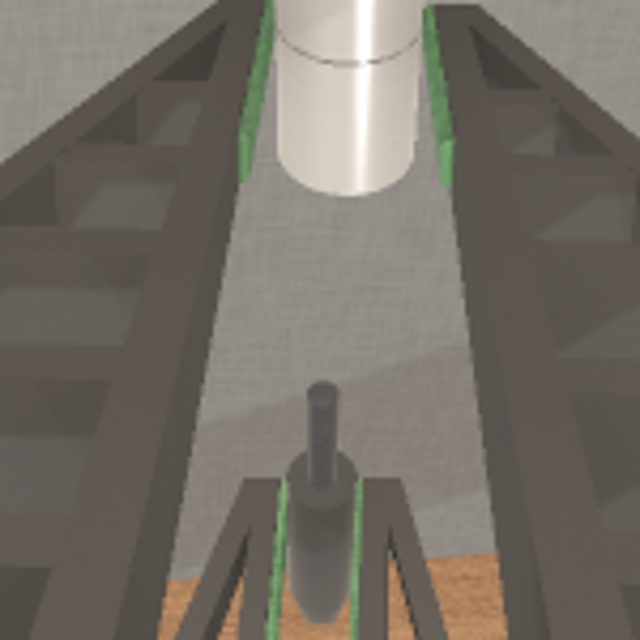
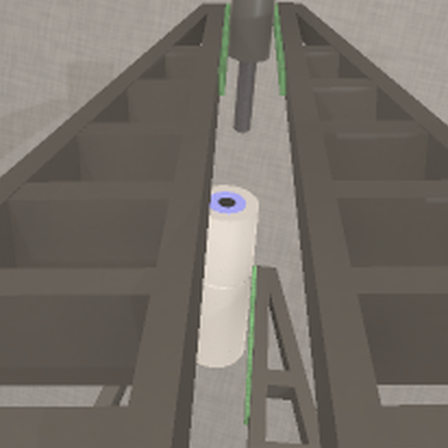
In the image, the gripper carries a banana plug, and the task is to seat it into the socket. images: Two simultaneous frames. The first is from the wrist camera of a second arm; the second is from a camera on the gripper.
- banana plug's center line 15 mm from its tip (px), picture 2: (247, 67)
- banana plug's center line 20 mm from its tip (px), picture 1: (322, 486)
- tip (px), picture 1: (323, 390)
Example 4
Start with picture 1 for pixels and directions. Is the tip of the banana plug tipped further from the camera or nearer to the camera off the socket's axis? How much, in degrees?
0.0°
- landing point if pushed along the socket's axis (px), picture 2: (232, 236)
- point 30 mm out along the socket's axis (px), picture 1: (341, 315)
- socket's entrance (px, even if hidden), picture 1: (345, 147)
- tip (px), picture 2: (241, 130)
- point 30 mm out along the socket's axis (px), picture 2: (236, 93)
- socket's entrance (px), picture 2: (226, 202)
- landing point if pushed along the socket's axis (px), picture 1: (325, 232)
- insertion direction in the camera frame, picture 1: [0.02, -0.81, -0.59]
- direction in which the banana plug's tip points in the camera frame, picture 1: [0.02, -0.81, -0.59]
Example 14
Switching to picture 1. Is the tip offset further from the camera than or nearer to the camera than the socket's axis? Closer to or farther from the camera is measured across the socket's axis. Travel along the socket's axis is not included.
nearer
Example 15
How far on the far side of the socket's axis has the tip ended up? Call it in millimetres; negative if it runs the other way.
-14
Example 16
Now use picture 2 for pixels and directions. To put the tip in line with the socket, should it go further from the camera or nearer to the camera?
further
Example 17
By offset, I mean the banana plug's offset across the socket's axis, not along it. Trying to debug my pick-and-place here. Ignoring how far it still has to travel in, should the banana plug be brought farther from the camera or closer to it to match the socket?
Farther
